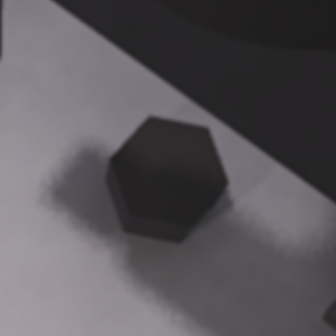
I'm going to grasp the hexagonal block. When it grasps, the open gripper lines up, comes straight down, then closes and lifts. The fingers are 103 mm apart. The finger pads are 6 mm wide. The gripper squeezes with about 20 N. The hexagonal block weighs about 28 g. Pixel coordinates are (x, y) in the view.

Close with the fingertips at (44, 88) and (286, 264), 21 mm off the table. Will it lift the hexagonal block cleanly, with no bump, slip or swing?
Yes.
